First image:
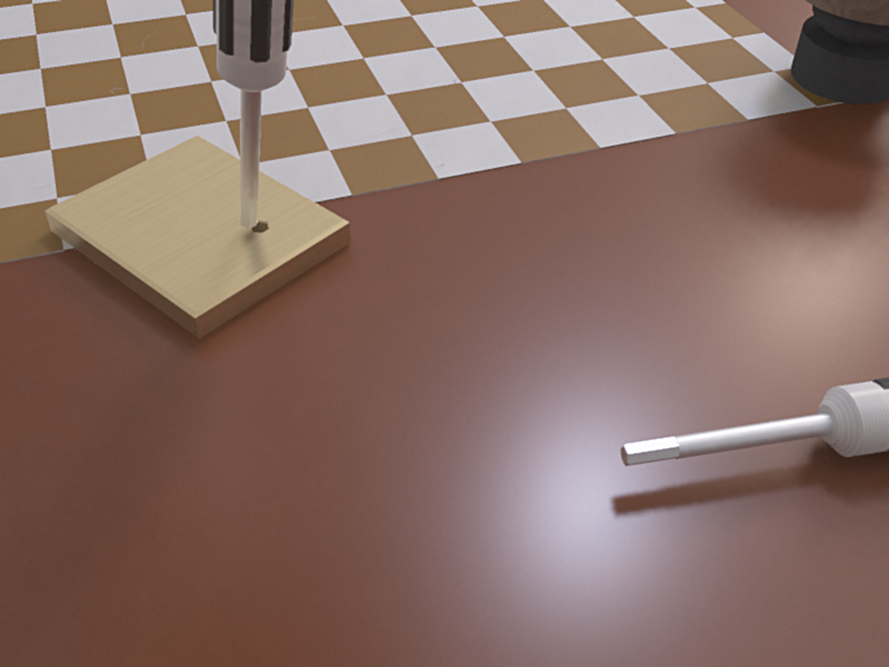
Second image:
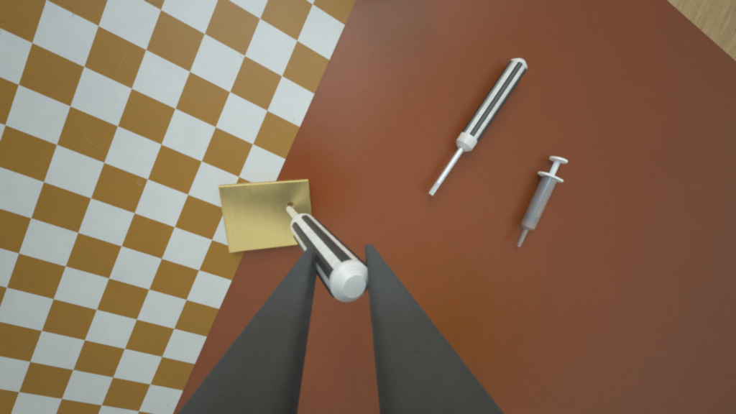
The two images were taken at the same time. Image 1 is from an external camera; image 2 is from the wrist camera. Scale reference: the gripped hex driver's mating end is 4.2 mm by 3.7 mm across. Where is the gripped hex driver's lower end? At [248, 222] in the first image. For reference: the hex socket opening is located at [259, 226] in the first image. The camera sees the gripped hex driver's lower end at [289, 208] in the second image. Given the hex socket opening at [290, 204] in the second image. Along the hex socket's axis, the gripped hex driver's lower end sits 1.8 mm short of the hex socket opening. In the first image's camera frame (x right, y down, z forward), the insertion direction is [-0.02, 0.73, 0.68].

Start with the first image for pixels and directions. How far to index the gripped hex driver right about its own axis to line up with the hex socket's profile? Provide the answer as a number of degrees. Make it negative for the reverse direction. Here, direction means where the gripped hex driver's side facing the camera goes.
6
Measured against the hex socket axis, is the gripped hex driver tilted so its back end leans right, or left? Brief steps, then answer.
Tip at [248, 222]
50 mm back along its center line: [252, 42]
If it were straight, that would be at [218, 18]
The difference has a component of 30.2 px right
At about 5.19 px/mm, that's 30.2 / 5.19 = 5.8 mm
Its back end leans asin(5.8 / 50) = 7° that way, so its tip points left
=> Right
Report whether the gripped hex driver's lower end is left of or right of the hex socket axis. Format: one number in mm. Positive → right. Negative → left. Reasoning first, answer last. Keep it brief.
Tip at [248, 222], hex socket at [259, 226]
Gap along the axis ≈ 1.8 mm
Pushed straight in, it lands at [249, 229]
Its miss has a component of 10.8 px left
Scale that way ≈ 4.33 px/mm
Offset = 10.8 / 4.33 = 2.5 mm
=> -2.5
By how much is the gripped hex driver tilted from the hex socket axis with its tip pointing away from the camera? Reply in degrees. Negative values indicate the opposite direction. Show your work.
If it were straight, the gripped hex driver would be seen about 54° from end-on
It's seen about 44° from end-on
Its back end leans 54 - 44 = 10° closer to the camera, so its tip points farther from the camera
=> 10
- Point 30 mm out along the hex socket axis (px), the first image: [244, 113]
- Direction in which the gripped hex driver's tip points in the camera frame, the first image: [-0.17, 0.61, 0.77]
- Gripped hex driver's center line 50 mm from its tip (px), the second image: [305, 228]
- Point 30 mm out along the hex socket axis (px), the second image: [288, 215]
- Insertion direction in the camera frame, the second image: [-0.22, -0.21, 0.95]
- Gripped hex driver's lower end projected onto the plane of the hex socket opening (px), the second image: [289, 208]
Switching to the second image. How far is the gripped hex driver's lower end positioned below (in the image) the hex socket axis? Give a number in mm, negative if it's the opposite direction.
2.3
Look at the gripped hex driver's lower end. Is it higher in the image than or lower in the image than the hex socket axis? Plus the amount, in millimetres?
Lower, 2.3 mm
